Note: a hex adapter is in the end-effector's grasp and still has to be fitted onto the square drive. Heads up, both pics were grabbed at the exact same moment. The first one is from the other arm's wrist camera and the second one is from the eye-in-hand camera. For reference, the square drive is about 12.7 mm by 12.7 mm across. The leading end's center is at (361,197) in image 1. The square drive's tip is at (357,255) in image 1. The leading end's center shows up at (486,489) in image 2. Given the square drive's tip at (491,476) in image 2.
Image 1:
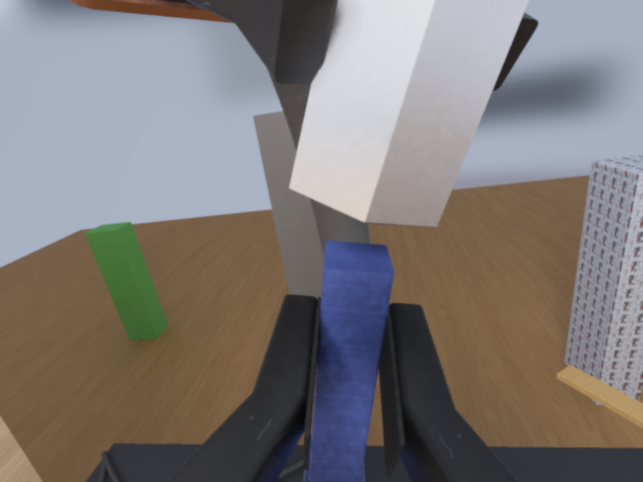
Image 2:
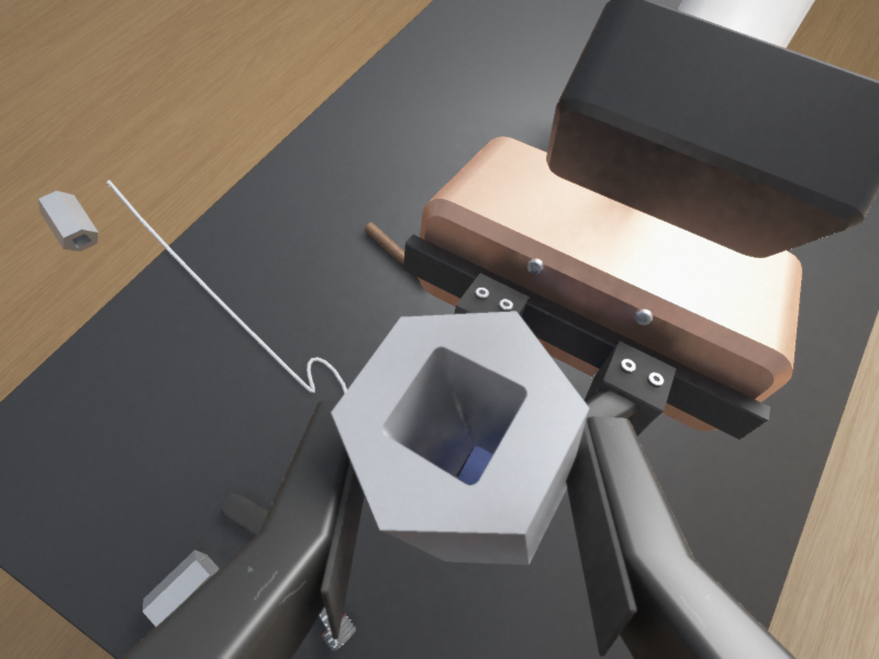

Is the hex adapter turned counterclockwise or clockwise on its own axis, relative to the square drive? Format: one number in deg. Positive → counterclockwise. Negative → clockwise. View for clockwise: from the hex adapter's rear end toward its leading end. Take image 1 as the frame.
-2
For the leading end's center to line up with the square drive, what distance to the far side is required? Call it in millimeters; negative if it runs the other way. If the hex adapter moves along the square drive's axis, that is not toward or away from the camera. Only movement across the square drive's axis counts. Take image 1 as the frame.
-4
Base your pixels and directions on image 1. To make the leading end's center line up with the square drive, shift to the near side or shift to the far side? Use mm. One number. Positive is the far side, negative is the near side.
-4
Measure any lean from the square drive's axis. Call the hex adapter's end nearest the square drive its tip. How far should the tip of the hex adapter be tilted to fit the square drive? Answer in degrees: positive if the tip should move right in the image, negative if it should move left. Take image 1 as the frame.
+10°
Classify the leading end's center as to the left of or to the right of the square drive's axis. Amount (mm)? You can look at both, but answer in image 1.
0 mm
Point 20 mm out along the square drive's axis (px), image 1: (369,150)
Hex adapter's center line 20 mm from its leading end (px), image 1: (395,87)
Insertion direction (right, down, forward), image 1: [-0.06, 0.92, 0.40]
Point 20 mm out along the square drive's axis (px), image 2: (501,461)
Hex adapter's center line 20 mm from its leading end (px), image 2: (476,463)
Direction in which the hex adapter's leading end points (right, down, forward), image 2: [0.17, 0.49, 0.85]
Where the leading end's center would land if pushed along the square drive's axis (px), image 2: (482,494)
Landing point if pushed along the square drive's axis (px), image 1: (356,246)
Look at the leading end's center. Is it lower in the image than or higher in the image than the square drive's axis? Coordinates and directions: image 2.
Lower
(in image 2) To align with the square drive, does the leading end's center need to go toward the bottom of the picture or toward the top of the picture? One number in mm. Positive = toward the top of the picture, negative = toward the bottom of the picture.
+4
